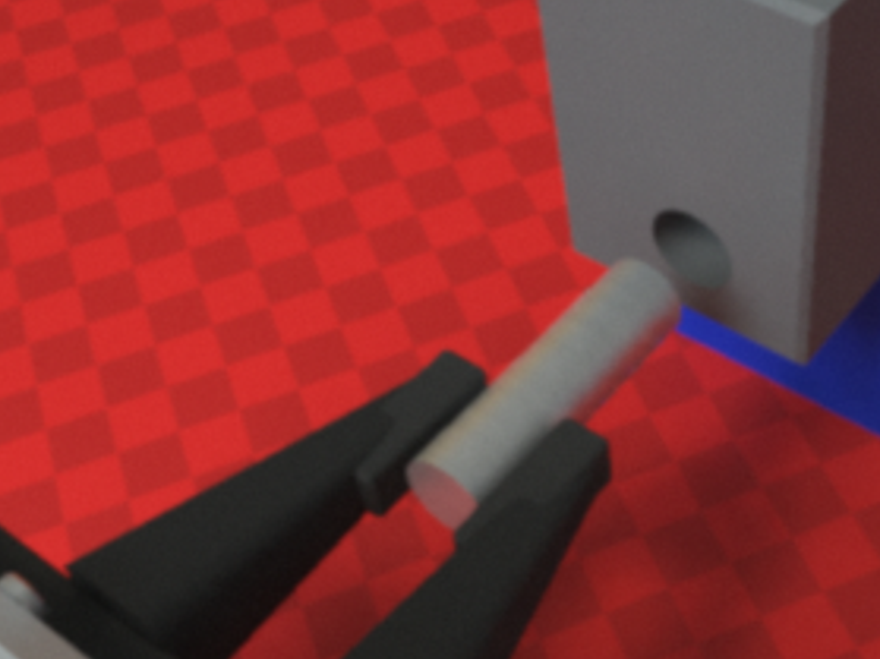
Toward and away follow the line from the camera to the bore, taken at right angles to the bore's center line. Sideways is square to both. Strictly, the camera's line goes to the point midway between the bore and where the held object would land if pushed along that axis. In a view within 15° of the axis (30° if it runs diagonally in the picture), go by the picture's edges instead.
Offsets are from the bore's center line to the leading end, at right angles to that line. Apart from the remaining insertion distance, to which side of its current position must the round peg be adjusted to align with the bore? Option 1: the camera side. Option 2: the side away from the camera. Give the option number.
2

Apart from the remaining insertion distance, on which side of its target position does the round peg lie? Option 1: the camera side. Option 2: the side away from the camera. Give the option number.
1

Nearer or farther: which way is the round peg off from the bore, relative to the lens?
Nearer

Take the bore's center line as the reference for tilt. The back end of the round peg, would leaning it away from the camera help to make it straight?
Yes

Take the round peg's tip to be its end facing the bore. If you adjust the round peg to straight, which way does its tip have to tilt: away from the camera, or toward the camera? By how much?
Toward the camera, 5 degrees
